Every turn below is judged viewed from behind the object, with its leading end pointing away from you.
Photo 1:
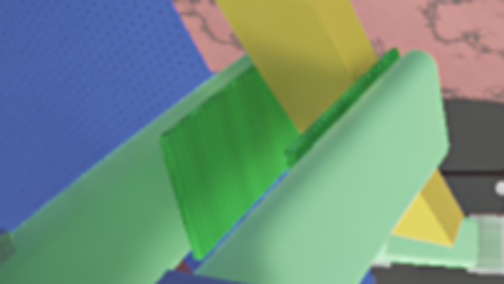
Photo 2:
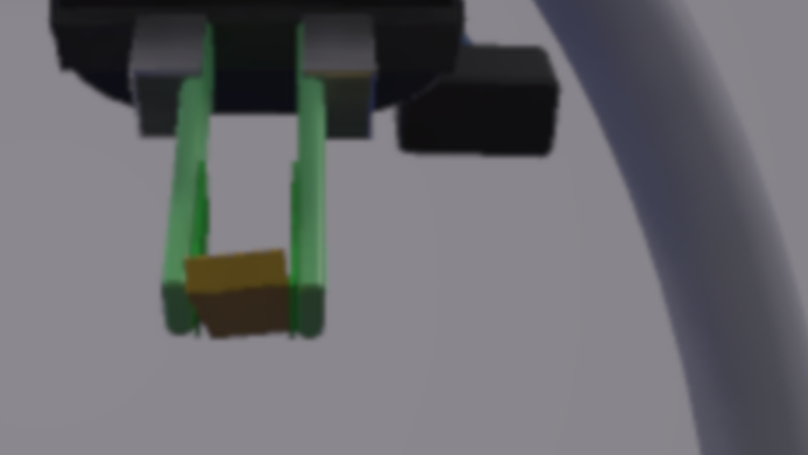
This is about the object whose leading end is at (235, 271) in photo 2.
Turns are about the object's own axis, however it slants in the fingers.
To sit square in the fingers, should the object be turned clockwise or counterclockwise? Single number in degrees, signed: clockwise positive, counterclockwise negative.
-6.7

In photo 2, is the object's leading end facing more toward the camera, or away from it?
toward
